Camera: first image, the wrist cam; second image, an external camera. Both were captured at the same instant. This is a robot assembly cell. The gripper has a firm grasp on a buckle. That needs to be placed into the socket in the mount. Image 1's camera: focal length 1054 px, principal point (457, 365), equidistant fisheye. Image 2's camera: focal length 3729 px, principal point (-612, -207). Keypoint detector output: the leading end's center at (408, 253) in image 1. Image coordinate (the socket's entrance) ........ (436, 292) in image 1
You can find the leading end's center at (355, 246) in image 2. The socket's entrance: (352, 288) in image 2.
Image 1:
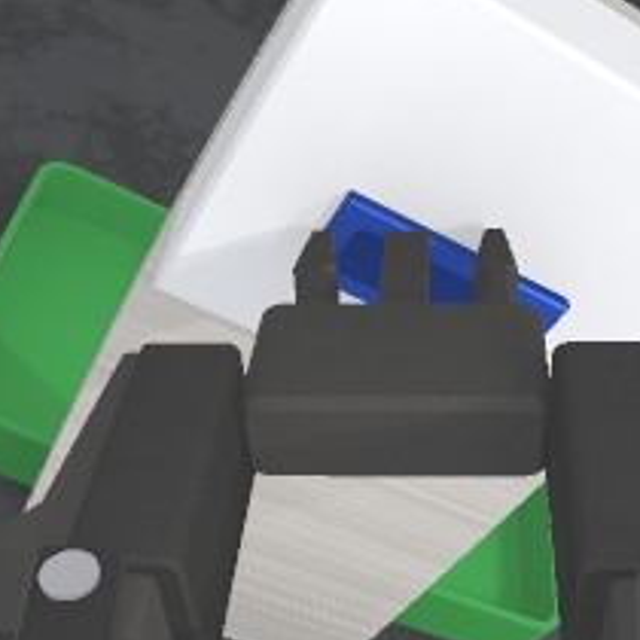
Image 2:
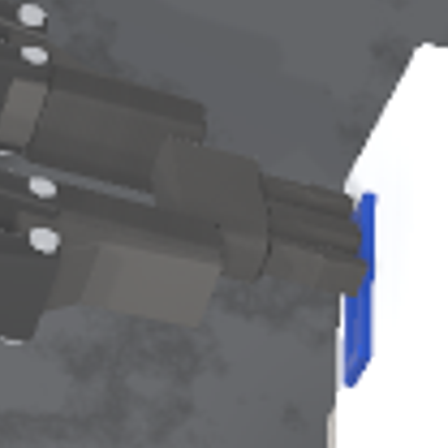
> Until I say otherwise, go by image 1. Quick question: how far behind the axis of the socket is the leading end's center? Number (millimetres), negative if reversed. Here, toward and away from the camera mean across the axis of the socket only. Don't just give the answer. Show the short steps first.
Image 1: leading end at (408, 253), socket at (436, 292)
Image 2: leading end at (355, 246), socket at (352, 288)
Let g be the gap along the axis, d the offset away from image 1's camera, and s the offset to the right in image 1
s ≈ -3.5 mm
In image 1 it looks -4.4 mm out along the axis: 0.64 g + 0.77 d + 0.02 s = -4.4
In image 2 it looks 0.4 mm out along the axis: 0.98 g + 0.11 d - 0.16 s = 0.4
Solving: g = 0.5 mm, d = -6.1 mm
So: -6.1
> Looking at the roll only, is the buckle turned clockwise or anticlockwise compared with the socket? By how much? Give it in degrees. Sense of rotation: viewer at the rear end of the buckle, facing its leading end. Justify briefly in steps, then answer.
Across its leading end, its midline runs from (313, 254) to (504, 253)
Matched to the socket, that would run from (324, 209) to (488, 296)
So it's rolled about 32° anticlockwise
So: 32° anticlockwise
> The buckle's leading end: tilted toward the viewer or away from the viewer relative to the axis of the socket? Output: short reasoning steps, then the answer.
If it were straight, the buckle would be seen about 38° from end-on
It's seen about 31° from end-on
Its rear end leans 38 - 31 = 7° toward the viewer, so its leading end points away from the viewer
So: Away
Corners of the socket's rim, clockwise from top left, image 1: (358, 225), (539, 315), (506, 352), (328, 268)
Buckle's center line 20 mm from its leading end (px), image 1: (400, 353)
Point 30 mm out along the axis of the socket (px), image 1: (430, 483)
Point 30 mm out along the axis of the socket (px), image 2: (177, 261)
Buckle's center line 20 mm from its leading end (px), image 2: (242, 217)
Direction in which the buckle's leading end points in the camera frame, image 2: [0.97, 0.25, -0.01]
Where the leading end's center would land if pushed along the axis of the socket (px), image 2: (358, 247)
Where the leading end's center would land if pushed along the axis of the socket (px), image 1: (408, 250)
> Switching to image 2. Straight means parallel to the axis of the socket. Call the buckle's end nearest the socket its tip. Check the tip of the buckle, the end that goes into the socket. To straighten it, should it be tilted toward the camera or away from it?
Toward the camera
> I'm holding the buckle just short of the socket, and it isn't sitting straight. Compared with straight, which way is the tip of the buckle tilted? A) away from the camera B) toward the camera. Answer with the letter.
A
